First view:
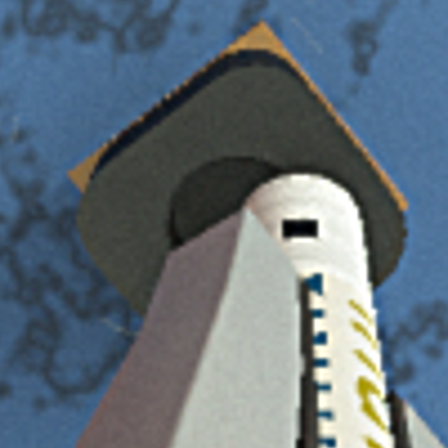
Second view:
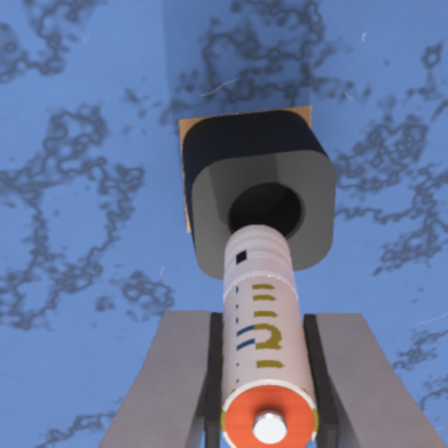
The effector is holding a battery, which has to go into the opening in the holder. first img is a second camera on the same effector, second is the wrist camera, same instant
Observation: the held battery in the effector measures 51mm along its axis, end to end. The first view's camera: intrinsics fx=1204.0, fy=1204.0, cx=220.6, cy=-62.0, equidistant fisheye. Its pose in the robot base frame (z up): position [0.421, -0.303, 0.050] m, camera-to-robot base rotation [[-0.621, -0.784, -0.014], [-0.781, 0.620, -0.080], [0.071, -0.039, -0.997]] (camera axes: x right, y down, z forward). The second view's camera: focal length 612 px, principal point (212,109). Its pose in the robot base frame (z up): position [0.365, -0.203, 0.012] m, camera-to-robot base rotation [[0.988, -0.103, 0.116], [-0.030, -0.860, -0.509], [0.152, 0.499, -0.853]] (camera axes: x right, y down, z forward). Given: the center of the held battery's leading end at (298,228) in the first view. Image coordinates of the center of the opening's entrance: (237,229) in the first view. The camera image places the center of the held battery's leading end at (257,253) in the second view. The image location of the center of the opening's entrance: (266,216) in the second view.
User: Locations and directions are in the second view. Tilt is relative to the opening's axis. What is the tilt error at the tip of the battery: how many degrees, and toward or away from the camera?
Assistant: 13° away from the camera
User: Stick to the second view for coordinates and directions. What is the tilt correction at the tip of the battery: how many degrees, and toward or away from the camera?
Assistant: 13° toward the camera
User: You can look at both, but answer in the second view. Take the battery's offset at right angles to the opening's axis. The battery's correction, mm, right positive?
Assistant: 4.8 mm
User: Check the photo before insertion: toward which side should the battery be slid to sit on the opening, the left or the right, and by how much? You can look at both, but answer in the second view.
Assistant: The right, 4.8 mm
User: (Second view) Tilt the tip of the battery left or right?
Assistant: Left
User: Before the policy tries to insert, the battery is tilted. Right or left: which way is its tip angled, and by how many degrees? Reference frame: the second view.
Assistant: Right, 7 degrees
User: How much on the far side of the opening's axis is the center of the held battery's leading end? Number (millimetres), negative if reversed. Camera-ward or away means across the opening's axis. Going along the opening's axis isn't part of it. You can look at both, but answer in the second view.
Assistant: 5.1
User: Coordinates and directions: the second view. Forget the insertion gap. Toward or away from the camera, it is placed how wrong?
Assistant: Too far away from the camera
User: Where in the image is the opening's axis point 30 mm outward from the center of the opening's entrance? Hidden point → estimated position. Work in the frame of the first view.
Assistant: (245,306)
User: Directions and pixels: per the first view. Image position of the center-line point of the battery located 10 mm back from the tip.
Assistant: (300,272)
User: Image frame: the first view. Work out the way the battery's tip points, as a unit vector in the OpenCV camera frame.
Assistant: [0.03, -0.26, 0.96]
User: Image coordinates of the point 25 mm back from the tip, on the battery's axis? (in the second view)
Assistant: (261,320)
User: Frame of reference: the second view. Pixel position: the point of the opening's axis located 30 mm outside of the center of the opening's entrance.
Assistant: (304,312)
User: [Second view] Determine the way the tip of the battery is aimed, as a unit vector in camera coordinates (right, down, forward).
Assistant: [0.03, -0.26, 0.96]
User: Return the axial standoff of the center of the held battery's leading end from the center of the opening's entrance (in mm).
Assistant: 4.7
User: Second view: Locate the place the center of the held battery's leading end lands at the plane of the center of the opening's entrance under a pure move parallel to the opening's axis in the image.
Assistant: (252,240)
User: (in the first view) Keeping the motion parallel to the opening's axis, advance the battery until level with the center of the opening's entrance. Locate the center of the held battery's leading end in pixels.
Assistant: (295,218)
